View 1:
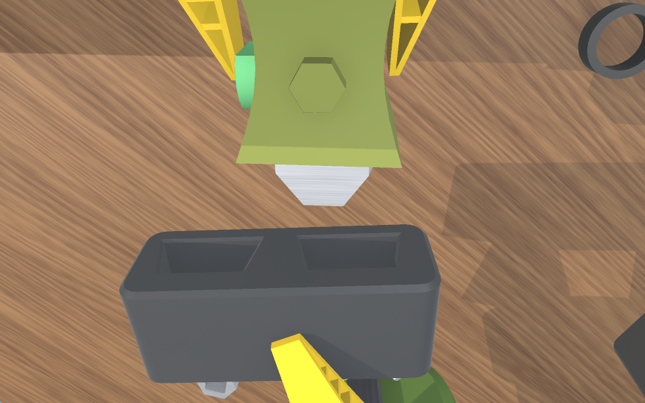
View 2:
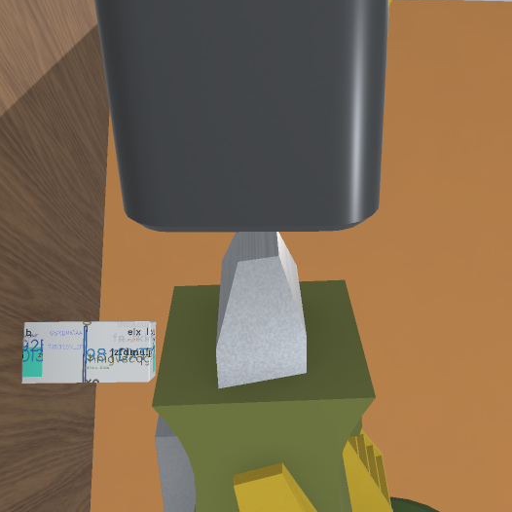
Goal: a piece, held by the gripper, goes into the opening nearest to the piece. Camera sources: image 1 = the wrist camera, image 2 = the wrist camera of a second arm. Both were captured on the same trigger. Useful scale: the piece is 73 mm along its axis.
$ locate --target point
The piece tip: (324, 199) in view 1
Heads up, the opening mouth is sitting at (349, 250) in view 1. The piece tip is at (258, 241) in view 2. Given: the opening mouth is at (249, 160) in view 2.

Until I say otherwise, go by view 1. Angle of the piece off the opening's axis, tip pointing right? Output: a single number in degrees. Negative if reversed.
-1.9
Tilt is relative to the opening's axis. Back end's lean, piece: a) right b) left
a
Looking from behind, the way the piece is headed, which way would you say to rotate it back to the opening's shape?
Counterclockwise.
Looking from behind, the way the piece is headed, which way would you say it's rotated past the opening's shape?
Clockwise.
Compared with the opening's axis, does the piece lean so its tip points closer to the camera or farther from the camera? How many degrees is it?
0.1° closer
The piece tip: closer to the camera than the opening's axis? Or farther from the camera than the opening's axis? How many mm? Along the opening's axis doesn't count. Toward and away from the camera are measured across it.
0 mm
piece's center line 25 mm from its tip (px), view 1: (323, 123)
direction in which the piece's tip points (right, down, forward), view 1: [0.01, 0.86, 0.51]
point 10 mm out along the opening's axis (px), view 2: (251, 212)
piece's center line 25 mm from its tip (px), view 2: (262, 348)
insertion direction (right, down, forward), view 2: [-0.03, -0.89, -0.45]
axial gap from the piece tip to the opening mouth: 20 mm
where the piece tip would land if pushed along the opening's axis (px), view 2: (254, 143)
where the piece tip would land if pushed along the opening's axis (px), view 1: (326, 251)
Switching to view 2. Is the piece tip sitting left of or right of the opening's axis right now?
right
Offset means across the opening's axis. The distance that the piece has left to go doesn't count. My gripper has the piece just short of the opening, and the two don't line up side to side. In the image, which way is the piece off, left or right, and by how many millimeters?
Right, 1 mm
